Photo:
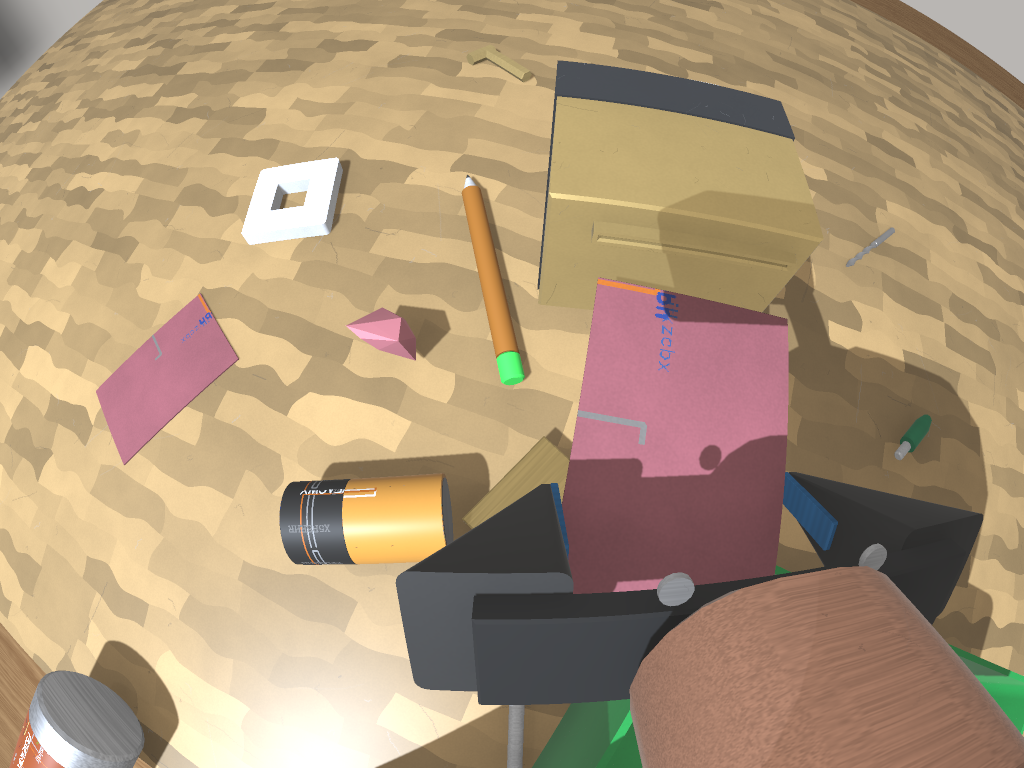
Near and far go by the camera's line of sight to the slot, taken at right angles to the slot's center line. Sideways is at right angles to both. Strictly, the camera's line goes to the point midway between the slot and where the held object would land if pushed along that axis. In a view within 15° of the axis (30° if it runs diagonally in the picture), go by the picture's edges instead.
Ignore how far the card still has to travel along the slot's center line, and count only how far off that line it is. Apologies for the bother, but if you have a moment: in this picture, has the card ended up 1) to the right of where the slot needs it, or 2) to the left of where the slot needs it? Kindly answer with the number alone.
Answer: 2
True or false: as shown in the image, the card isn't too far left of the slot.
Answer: False
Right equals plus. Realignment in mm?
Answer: 2 mm
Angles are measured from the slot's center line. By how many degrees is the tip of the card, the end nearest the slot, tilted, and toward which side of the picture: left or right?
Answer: 6.0° to the right
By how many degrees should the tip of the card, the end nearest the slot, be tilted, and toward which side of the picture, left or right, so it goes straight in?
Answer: 6.0° to the left
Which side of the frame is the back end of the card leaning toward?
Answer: Left
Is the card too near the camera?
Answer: No
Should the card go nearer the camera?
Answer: Yes
